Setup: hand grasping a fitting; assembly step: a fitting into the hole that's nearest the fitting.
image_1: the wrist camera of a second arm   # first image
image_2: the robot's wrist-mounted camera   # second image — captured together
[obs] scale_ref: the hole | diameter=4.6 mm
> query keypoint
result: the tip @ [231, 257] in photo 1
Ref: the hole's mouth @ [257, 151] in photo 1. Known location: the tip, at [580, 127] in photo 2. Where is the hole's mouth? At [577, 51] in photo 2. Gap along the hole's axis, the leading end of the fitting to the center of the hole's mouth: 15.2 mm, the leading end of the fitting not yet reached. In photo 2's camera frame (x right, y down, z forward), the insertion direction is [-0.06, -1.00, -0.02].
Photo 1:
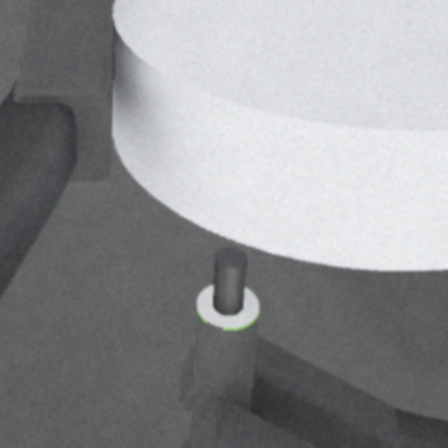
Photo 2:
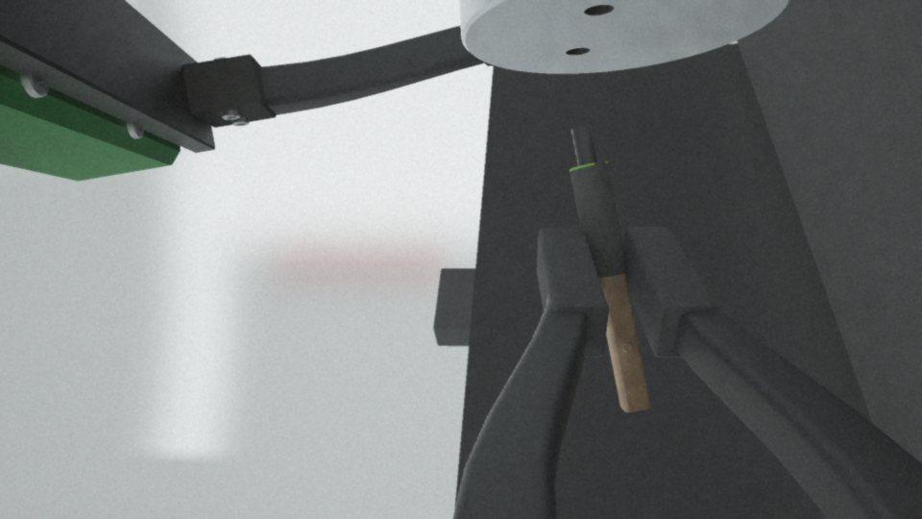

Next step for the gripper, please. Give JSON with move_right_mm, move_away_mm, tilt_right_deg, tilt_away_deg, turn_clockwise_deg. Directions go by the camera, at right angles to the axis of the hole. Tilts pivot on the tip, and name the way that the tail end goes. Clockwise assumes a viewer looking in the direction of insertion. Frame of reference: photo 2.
{"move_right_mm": 0.2, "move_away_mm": -2.5, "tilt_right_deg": -8, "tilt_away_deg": -2, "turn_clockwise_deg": 0}
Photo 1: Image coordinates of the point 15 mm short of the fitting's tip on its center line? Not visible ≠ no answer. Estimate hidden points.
[225, 343]
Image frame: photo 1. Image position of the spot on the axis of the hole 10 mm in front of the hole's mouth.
[253, 223]
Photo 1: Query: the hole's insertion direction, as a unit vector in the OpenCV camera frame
[0.01, -0.93, -0.36]
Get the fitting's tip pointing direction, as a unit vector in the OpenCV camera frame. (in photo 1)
[0.00, -0.87, -0.49]
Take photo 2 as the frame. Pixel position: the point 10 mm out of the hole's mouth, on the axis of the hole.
[580, 100]
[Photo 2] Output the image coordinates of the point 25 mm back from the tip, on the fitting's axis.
[603, 244]
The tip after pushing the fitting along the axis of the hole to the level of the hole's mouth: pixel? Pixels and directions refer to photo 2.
[576, 55]
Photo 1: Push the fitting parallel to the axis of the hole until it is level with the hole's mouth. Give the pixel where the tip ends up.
[236, 149]
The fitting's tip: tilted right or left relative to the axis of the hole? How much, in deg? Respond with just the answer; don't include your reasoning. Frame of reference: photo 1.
1 degree right
